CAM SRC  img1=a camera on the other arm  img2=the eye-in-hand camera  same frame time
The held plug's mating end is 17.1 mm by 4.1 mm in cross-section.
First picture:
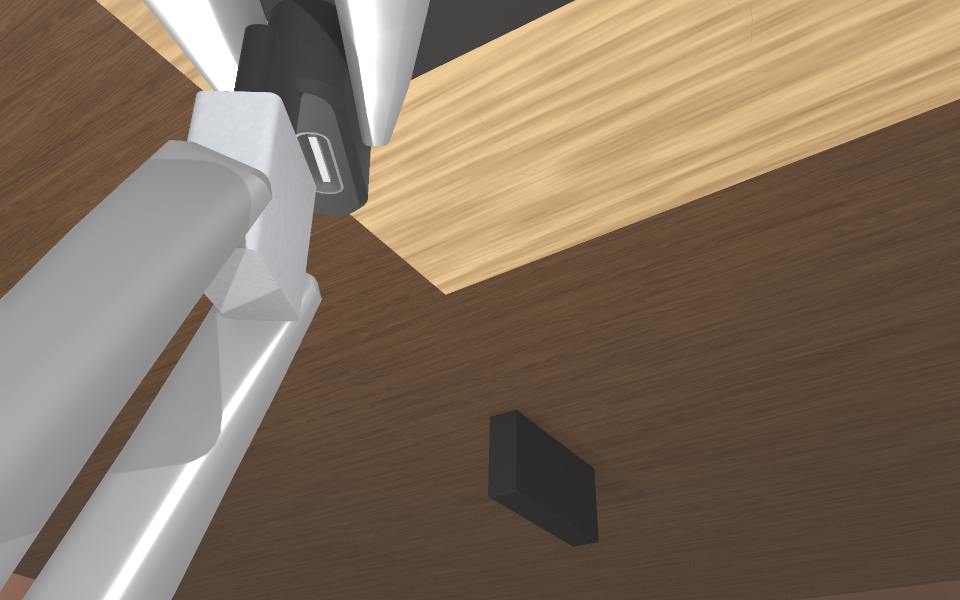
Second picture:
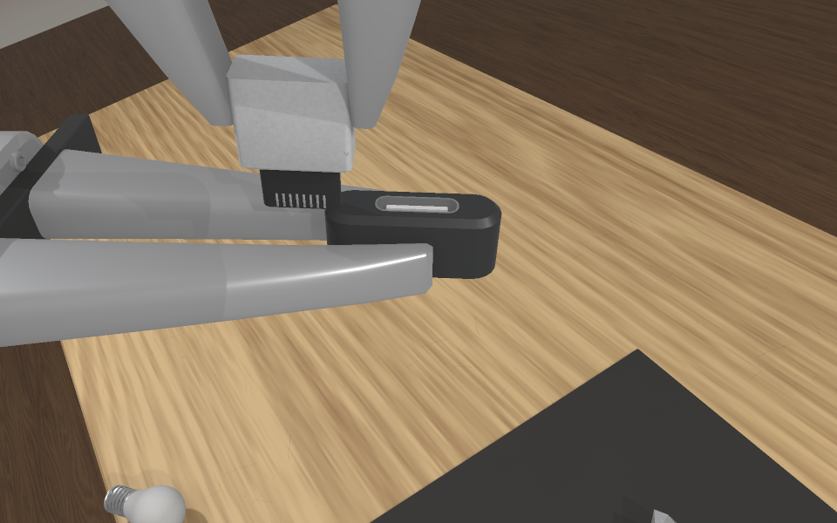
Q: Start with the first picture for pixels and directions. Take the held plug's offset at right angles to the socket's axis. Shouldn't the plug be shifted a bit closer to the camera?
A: No
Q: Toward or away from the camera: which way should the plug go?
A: Away from the camera
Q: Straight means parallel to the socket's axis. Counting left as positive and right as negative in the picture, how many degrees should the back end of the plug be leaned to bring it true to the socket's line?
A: -2°
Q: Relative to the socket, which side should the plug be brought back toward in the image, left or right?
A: Right
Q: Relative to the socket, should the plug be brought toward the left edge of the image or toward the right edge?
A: It should be brought toward the right edge.
